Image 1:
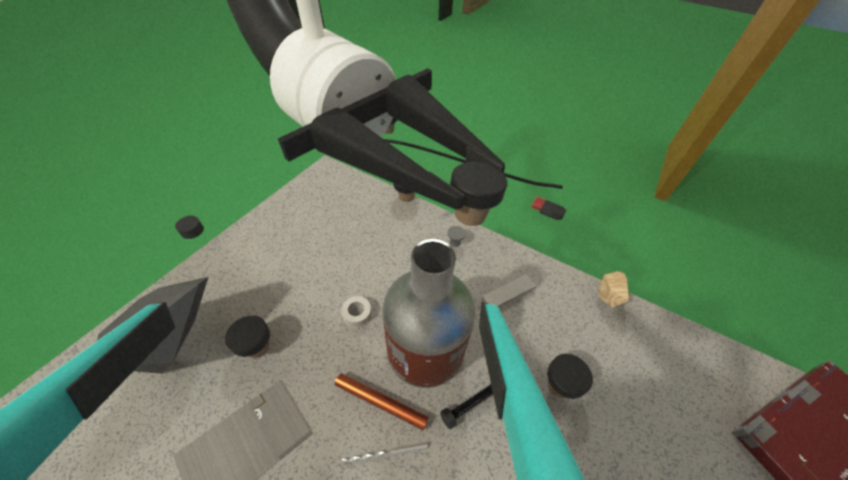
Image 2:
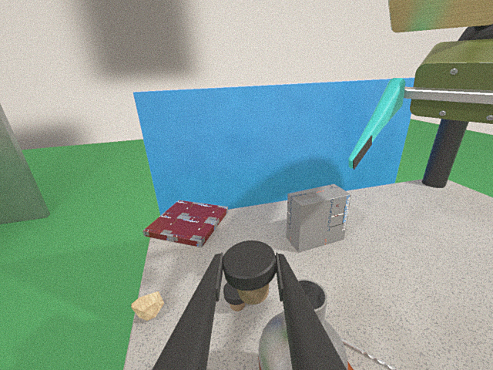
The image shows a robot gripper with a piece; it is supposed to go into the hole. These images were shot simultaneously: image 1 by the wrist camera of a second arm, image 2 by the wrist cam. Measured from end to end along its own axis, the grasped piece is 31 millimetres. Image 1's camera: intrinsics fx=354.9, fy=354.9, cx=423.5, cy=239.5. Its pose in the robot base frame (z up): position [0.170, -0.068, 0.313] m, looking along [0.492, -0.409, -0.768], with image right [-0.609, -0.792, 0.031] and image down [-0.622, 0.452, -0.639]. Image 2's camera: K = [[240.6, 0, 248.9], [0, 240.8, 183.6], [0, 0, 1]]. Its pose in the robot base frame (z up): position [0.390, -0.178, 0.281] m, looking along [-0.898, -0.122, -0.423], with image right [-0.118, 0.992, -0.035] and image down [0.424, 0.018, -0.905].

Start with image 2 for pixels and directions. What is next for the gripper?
Swing the piece's rear end 5° right, pivoting on its lower end. Shift the piece 36.0 mm right and 8.6 mm away from the camera. Then slide it straight in.
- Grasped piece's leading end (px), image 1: [470, 215]
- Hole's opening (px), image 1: [433, 256]
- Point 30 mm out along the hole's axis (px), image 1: [436, 223]
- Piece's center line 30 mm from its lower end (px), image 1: [479, 177]
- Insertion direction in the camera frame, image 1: [-0.03, 0.64, 0.77]
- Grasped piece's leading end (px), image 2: [253, 291]
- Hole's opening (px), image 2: [306, 294]
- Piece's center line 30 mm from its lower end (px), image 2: [248, 257]
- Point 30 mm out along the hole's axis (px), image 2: [310, 260]
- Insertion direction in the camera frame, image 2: [0.04, 0.91, 0.42]
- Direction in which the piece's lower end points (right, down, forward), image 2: [0.12, 0.90, 0.42]
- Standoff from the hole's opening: 7.7 mm
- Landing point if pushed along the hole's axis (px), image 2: [254, 299]
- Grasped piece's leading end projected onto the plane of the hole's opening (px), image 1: [468, 223]
